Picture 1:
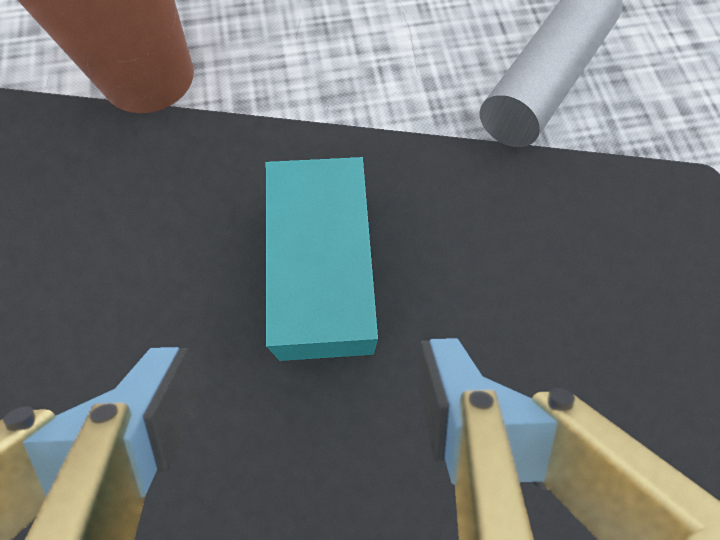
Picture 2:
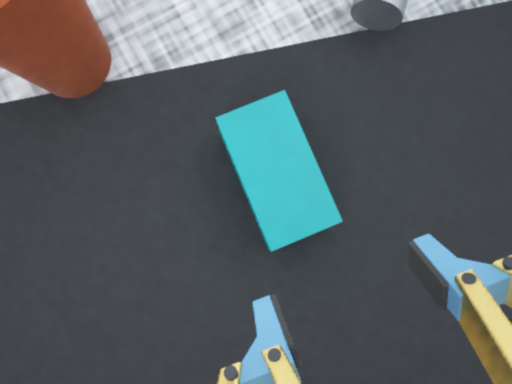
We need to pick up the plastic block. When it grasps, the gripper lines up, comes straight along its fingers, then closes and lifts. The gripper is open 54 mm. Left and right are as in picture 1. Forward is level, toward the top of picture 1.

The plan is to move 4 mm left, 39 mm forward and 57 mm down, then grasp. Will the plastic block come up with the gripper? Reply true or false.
true
